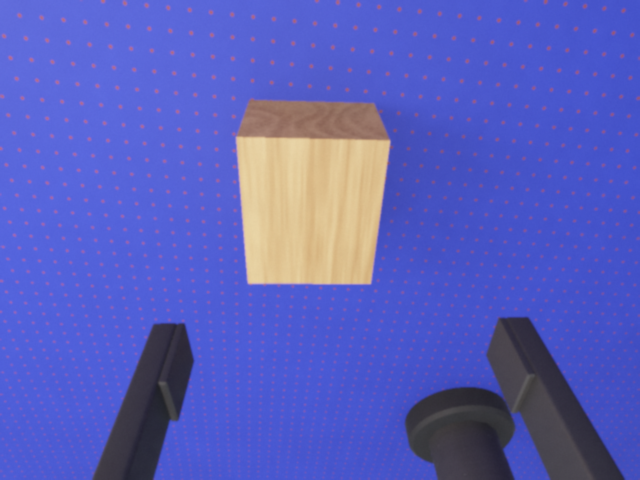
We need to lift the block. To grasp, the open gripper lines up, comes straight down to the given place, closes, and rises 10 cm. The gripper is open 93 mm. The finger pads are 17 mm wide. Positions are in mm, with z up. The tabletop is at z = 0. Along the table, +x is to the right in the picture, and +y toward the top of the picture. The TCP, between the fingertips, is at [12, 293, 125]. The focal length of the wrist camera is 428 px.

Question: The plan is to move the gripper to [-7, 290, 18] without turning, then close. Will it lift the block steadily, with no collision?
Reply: Yes

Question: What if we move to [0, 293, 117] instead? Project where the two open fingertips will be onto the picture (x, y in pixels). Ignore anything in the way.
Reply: [157, 323] and [445, 318]

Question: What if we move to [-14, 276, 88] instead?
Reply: [149, 301] and [383, 297]

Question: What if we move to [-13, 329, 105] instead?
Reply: [98, 207] and [412, 203]

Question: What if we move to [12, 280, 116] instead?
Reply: [202, 346] and [473, 341]

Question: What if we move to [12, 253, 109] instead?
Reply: [215, 380] and [451, 375]

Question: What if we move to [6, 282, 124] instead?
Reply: [178, 362] and [464, 356]

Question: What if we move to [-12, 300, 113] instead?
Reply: [118, 299] and [409, 294]
